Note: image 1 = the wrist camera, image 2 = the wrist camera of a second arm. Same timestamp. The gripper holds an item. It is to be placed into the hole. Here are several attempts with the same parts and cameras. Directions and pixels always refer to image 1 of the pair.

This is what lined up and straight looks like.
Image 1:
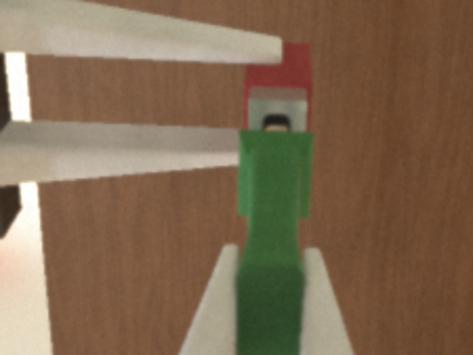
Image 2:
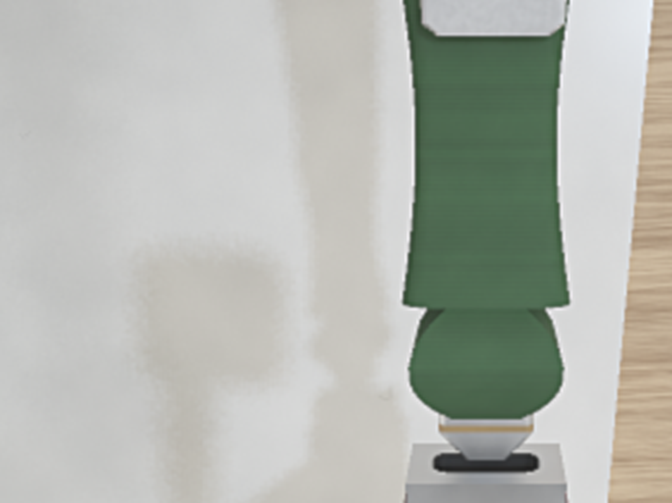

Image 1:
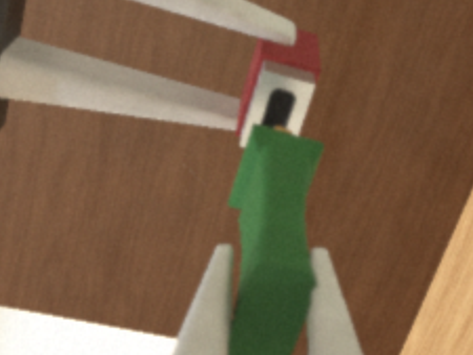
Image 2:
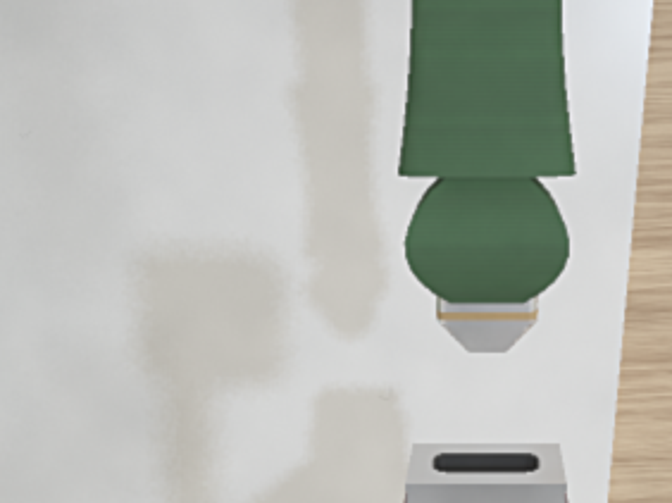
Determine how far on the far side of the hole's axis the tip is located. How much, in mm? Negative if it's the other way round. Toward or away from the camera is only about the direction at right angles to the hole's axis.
0
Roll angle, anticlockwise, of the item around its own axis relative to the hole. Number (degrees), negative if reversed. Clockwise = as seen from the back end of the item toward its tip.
0
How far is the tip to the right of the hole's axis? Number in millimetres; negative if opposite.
0
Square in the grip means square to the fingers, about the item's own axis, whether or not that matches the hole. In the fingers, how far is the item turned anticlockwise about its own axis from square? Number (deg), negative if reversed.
-15
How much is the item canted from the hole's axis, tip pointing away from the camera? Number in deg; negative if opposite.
0
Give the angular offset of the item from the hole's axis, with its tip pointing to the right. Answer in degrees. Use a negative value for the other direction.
0
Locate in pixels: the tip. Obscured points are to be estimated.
(276, 144)
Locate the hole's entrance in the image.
(276, 116)
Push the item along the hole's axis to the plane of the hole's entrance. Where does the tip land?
(277, 116)
